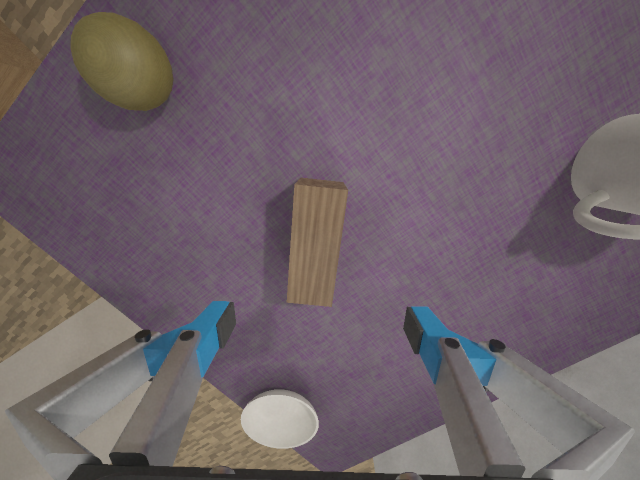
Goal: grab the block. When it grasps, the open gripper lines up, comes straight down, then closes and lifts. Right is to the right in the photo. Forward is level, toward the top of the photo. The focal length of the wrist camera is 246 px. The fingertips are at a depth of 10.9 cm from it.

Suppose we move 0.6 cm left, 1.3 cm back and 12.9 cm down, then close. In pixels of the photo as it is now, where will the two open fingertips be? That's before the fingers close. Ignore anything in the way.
(276, 240) and (354, 242)

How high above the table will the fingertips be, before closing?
2.1 cm

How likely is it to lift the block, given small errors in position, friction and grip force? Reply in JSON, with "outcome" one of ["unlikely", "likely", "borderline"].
{"outcome": "likely"}

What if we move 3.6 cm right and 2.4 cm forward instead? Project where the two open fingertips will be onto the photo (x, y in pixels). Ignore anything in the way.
(315, 264) and (500, 269)

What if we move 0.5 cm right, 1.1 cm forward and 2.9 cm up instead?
(215, 341) and (453, 347)

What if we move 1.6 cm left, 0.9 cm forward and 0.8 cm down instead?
(204, 286) and (366, 290)

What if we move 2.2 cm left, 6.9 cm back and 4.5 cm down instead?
(237, 354) and (342, 357)

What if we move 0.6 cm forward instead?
(233, 302) and (405, 306)

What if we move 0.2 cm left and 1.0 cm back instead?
(234, 330) and (398, 335)

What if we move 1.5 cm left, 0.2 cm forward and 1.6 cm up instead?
(180, 335) and (377, 340)

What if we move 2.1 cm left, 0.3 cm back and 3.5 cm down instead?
(220, 279) and (349, 283)
